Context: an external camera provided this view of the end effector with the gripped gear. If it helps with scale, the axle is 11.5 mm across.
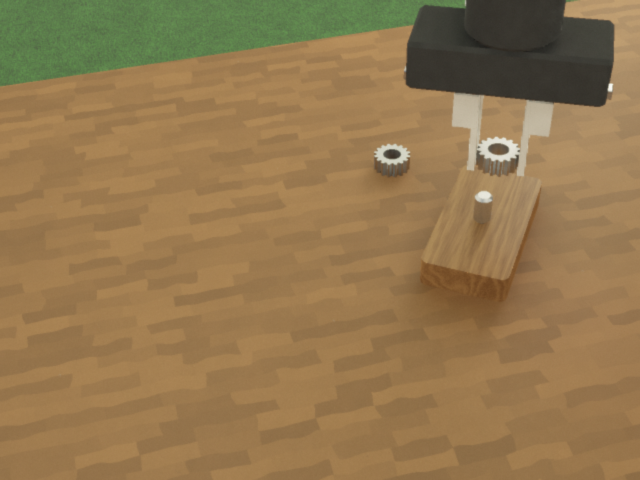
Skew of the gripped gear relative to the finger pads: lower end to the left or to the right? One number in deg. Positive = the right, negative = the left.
0
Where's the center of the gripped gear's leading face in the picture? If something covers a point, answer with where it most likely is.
[496, 164]
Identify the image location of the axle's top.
[484, 194]
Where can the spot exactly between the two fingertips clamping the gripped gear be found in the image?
[497, 162]
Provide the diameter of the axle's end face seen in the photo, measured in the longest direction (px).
12 px
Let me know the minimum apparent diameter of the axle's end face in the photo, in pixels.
7 px
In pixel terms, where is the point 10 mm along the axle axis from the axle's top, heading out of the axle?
[485, 182]
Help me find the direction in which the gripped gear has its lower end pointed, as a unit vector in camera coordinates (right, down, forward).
[0.03, 0.76, 0.65]
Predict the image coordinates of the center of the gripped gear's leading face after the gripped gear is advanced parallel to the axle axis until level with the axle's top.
[493, 195]
